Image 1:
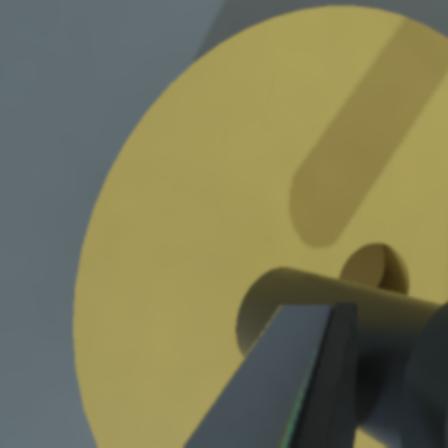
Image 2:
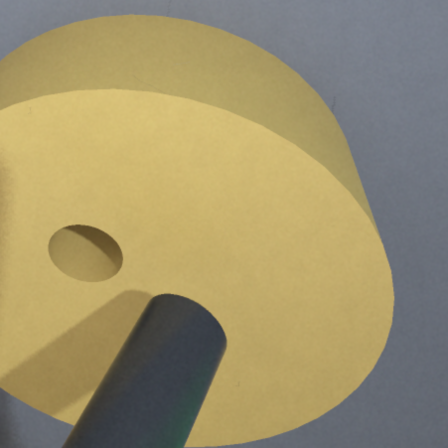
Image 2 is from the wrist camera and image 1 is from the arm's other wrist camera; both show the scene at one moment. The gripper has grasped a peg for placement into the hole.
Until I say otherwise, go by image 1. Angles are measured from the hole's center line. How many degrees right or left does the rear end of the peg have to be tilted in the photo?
19° left.
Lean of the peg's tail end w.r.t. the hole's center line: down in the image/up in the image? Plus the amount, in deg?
up, 2°
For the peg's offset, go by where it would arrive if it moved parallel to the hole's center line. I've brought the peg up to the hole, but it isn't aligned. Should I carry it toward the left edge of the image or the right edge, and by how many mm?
The right edge, 17.3 mm
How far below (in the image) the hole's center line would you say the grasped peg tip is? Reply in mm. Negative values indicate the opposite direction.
+1.4
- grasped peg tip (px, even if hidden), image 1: (274, 315)
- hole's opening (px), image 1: (373, 286)
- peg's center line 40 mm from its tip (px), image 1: (402, 367)
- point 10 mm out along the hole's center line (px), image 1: (382, 296)
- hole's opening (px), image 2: (84, 254)
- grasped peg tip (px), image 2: (187, 322)
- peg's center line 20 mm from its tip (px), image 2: (132, 429)
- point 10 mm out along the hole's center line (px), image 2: (75, 297)
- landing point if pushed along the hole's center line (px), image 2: (188, 268)
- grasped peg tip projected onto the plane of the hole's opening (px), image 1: (273, 301)
